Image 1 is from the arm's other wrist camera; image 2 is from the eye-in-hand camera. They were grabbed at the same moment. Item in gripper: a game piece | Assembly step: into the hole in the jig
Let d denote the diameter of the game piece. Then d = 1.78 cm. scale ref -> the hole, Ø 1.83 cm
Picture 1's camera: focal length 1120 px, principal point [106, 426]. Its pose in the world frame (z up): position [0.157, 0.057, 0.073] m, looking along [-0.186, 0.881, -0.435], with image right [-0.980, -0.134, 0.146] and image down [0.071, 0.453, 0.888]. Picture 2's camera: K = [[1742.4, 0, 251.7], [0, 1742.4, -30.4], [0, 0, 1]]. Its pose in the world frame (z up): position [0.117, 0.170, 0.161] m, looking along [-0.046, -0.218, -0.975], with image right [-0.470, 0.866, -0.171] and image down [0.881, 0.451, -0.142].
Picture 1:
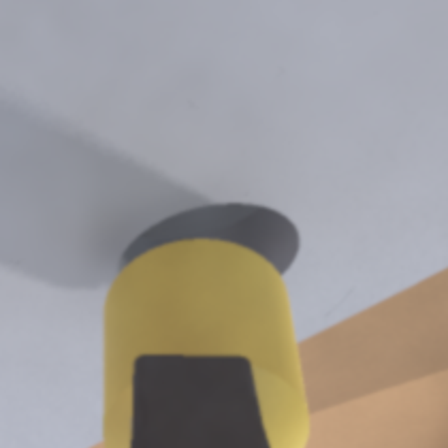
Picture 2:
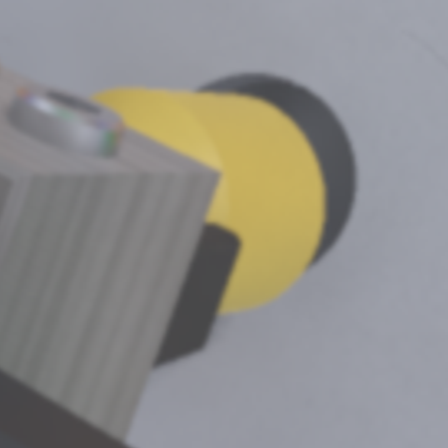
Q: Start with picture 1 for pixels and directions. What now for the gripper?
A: Tilt the game piece's tail end 4.7 deg right and 18.2 deg farther from the camera, pivoting on its leading end. Shift the game piece 2.2 mm right. Then slide it straight in.
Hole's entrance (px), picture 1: [208, 261]
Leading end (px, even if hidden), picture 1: [195, 310]
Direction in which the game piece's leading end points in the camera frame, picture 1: [0.00, -0.73, 0.68]
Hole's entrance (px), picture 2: [251, 178]
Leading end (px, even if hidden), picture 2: [230, 202]
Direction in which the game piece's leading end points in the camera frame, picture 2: [0.48, 0.10, 0.87]
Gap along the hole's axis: 5.4 mm
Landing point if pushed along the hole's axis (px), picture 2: [242, 202]
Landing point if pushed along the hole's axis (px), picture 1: [185, 263]
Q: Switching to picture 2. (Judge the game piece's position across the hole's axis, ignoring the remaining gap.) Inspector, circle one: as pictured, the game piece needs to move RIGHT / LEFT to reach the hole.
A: Right
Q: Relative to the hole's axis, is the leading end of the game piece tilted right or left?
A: Right
